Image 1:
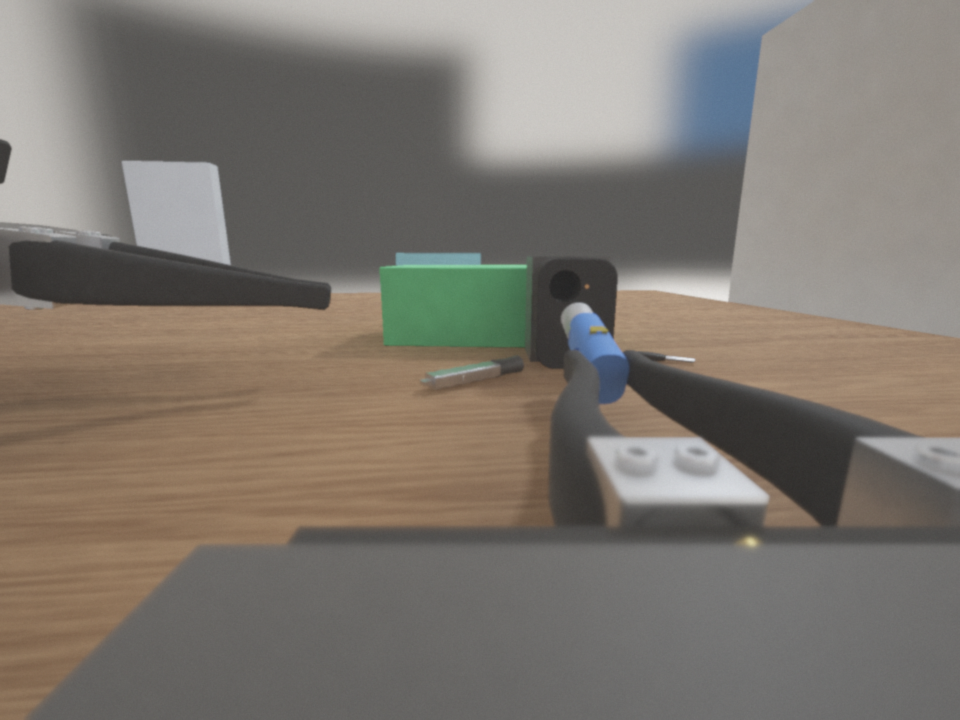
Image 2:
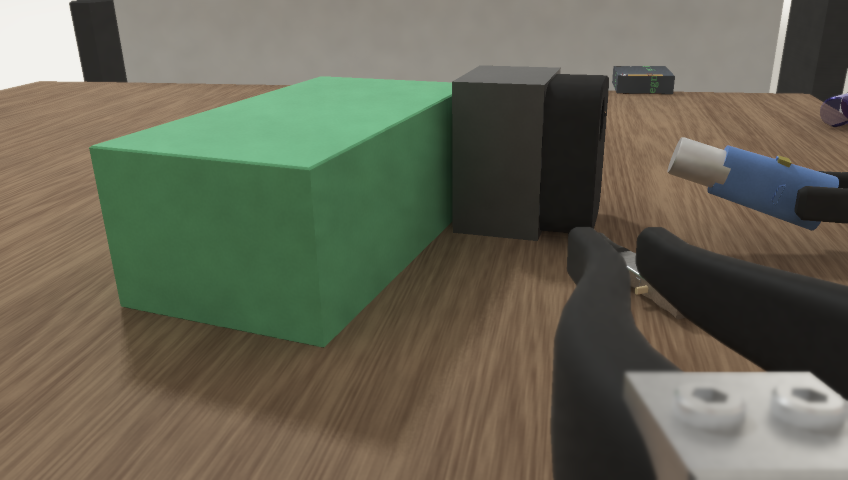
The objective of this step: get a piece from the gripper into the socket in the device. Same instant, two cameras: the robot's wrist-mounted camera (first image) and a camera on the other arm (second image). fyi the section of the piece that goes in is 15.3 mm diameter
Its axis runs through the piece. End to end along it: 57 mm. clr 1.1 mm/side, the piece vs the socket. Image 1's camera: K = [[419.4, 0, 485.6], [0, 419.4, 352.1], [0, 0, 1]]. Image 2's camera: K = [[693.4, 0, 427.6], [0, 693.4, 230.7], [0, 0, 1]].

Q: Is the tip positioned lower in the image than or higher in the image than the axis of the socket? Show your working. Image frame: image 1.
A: Tip at (576, 317), socket at (565, 286)
Gap along the axis ≈ 28.7 mm
Pushed straight in, it lands at (565, 309)
Its miss has a component of 23.2 px toward the bottom of the picture
Scale that way ≈ 1.82 px/mm
Offset = 23.2 / 1.82 = 12.7 mm
=> Lower

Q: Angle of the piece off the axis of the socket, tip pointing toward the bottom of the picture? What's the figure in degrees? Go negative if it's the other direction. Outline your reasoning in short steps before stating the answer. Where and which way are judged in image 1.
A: Tip at (576, 317)
50 mm back along its center line: (601, 369)
If it were straight, that would be at (604, 336)
The difference has a component of 34.8 px toward the bottom of the picture
At about 2.58 px/mm, that's 34.8 / 2.58 = 13.5 mm
Its back end leans asin(13.5 / 50) = 16° that way, so its tip points toward the top of the picture
=> -16

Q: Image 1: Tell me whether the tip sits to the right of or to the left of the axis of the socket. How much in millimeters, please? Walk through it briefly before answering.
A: Tip at (576, 317), socket at (565, 286)
Gap along the axis ≈ 28.7 mm
Pushed straight in, it lands at (565, 309)
Its miss has a component of 1.6 px right
Scale that way ≈ 1.81 px/mm
Offset = 1.6 / 1.81 = 0.9 mm
=> Right, 0.9 mm
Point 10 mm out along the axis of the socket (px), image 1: (568, 287)
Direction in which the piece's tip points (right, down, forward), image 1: [0.00, -0.48, 0.88]
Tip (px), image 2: (674, 155)
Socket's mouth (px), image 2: (602, 120)
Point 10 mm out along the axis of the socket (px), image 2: (628, 121)
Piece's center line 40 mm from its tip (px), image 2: (777, 188)
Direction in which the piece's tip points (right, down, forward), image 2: [-0.92, -0.34, 0.18]
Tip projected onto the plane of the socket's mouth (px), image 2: (600, 150)

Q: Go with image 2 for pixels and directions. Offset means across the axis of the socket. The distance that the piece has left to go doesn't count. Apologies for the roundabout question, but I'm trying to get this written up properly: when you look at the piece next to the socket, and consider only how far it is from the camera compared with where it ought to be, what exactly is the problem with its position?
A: It's too far from the camera

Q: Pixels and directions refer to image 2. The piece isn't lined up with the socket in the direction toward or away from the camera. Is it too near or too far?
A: Too far
